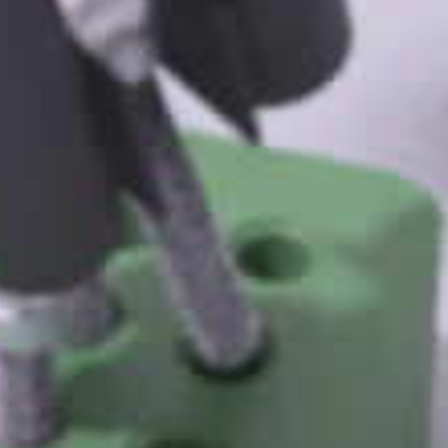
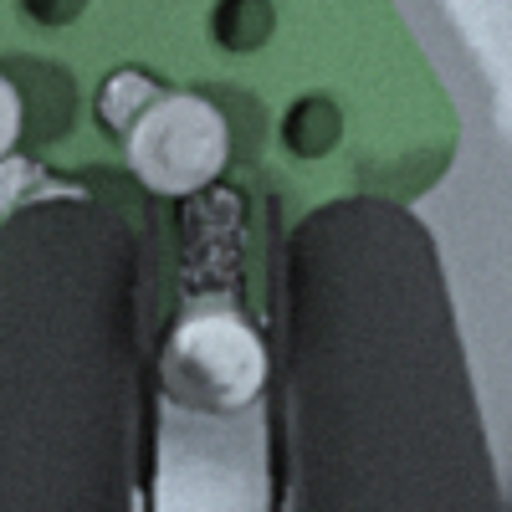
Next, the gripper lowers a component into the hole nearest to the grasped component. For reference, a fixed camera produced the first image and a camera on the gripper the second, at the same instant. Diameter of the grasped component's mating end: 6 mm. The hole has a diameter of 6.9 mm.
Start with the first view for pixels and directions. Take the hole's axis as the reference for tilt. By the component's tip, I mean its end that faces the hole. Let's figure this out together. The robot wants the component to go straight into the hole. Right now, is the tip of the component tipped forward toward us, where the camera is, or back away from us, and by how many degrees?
Back away from us, 10.0 degrees.
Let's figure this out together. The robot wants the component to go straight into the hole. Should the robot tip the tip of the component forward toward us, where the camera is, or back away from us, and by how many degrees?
Forward toward us, 10.0 degrees.
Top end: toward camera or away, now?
toward
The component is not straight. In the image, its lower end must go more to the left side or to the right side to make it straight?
left
